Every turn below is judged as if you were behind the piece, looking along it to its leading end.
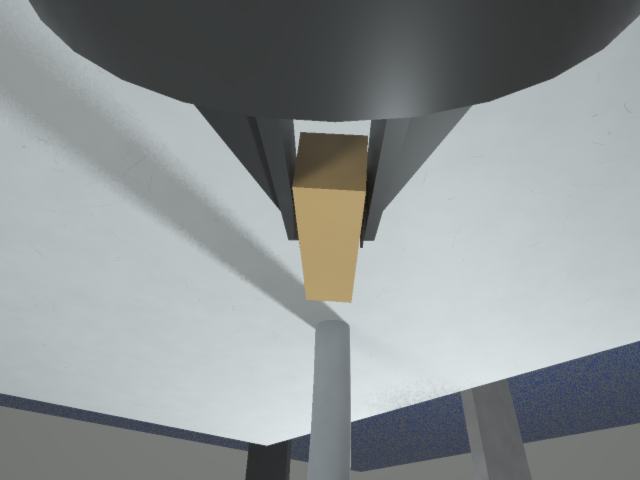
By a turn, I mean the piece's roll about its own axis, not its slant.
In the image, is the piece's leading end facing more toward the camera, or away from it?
Away
